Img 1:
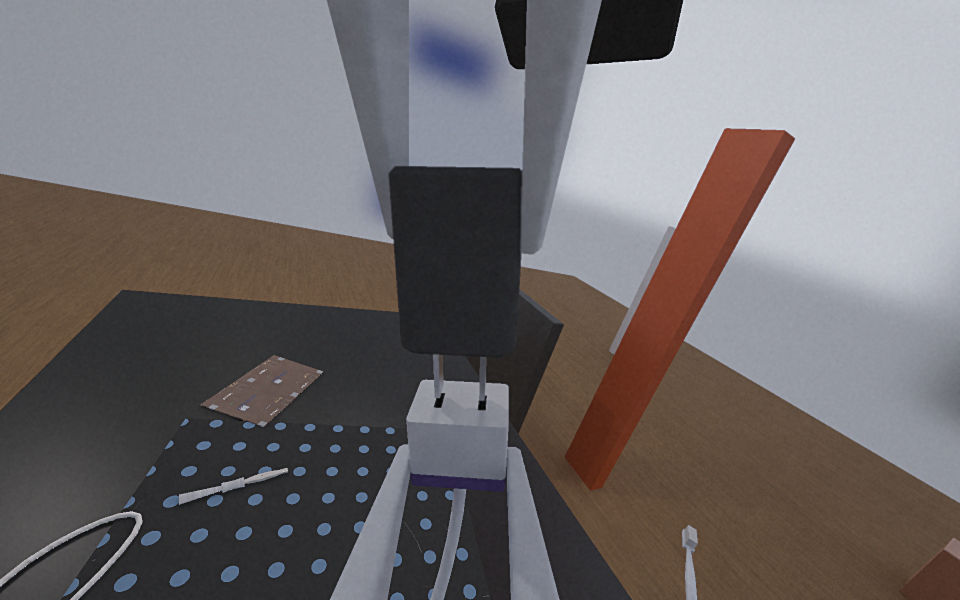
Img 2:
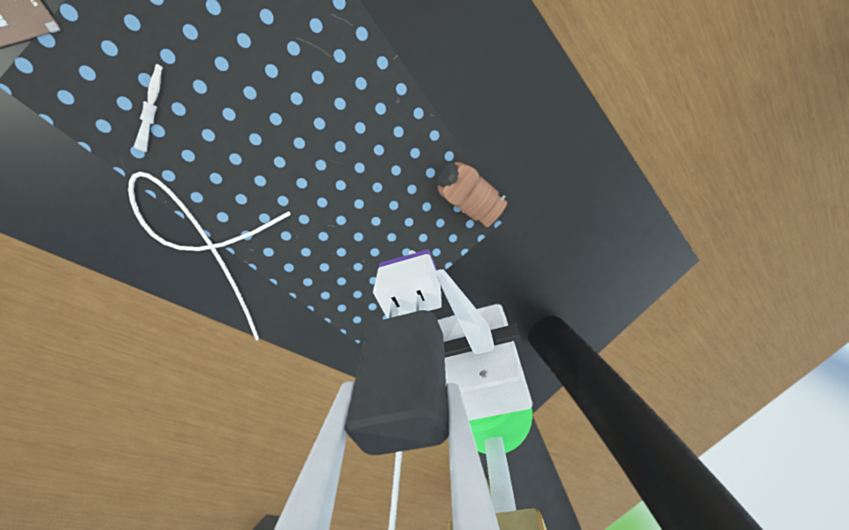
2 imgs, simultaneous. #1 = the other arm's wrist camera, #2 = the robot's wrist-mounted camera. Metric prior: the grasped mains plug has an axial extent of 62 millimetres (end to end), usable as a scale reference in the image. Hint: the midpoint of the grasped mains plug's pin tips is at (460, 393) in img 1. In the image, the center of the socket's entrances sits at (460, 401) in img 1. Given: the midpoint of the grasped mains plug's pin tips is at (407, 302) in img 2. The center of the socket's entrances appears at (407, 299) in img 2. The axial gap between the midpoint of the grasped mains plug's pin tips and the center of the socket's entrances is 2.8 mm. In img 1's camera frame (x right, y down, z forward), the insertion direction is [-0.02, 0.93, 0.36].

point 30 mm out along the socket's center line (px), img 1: (460, 307)
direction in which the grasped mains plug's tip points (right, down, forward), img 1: [-0.02, 0.93, 0.36]
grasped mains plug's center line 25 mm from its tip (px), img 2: (404, 343)
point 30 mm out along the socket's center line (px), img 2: (404, 348)
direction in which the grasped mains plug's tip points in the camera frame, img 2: [0.01, -0.56, 0.83]
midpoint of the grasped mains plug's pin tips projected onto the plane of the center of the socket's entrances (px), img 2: (407, 299)
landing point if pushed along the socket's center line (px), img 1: (460, 401)

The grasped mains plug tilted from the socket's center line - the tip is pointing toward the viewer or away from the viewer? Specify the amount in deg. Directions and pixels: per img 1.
0°

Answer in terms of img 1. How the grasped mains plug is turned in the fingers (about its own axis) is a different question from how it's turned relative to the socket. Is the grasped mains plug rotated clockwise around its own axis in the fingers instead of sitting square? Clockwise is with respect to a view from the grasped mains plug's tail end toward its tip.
no

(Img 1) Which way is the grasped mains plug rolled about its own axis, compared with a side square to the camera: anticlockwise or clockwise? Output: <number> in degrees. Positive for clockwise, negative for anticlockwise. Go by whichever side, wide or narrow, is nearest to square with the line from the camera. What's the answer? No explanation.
+7
